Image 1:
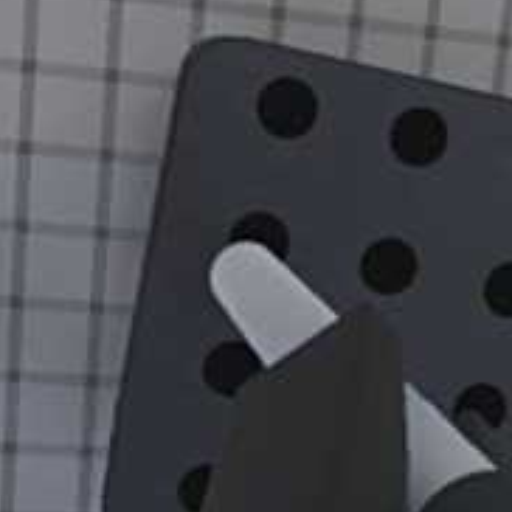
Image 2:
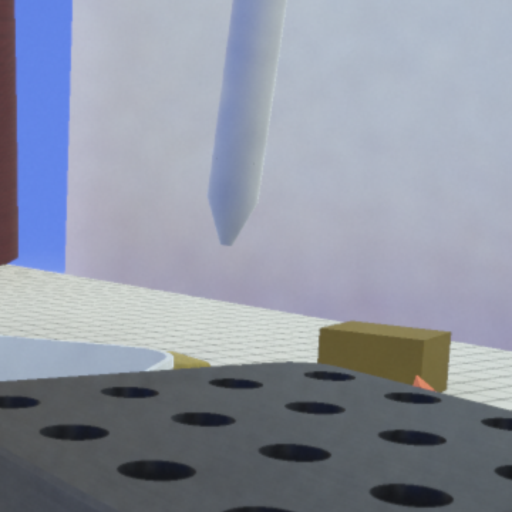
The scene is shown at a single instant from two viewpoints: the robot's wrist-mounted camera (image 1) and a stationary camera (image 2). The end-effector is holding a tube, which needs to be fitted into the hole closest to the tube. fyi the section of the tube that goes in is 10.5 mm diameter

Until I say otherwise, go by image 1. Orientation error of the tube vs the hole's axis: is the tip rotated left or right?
left
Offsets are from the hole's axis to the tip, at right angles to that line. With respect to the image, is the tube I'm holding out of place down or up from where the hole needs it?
up
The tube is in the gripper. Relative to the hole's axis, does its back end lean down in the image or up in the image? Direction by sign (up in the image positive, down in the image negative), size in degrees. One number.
-2.4
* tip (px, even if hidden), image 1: [231, 261]
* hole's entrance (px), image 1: [259, 241]
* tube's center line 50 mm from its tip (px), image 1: [322, 364]
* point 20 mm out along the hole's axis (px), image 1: [269, 264]
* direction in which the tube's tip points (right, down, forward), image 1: [-0.32, -0.26, 0.91]
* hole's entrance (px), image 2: [235, 383]
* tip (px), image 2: [226, 244]
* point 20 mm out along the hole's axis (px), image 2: [240, 285]
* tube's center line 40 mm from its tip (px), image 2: [253, 43]
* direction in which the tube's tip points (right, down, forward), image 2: [-0.12, 0.95, 0.28]
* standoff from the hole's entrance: 27.7 mm
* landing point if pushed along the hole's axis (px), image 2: [219, 377]
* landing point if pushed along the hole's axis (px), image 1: [223, 230]
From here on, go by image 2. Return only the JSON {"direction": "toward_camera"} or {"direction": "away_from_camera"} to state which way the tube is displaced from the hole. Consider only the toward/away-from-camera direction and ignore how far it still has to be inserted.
{"direction": "away_from_camera"}
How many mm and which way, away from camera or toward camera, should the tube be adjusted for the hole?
6.1 mm toward the camera.
